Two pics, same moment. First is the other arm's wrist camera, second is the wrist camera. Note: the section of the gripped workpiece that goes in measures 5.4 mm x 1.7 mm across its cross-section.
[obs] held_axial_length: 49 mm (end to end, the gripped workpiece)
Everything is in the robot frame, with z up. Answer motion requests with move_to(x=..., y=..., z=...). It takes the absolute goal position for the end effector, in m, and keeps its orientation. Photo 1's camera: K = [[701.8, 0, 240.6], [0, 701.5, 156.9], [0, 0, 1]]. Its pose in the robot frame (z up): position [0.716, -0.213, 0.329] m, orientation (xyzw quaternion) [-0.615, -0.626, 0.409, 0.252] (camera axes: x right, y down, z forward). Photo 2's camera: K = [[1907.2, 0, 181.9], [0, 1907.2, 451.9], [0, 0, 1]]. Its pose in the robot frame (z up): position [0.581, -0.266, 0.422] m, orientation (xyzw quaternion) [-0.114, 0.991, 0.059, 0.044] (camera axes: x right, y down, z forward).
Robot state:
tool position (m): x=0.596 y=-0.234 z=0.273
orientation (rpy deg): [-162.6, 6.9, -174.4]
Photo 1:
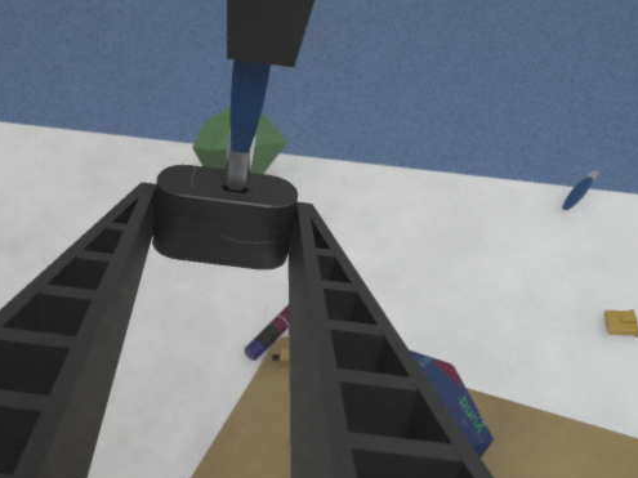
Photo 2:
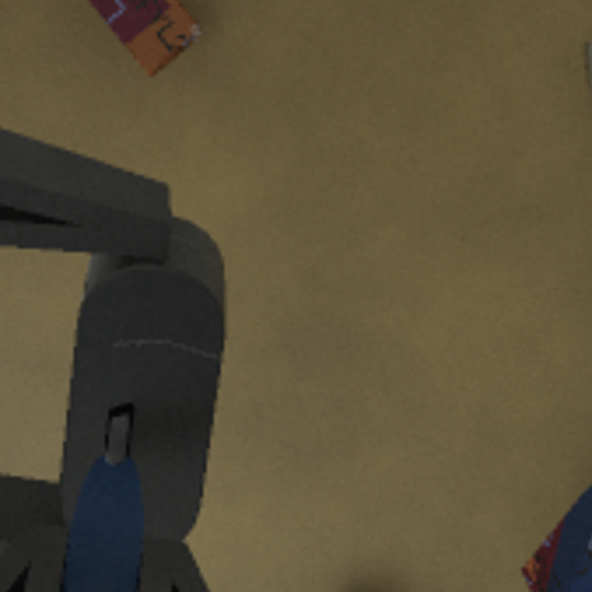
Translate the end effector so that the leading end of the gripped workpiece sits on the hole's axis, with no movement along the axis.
move_to(x=0.596, y=-0.234, z=0.273)
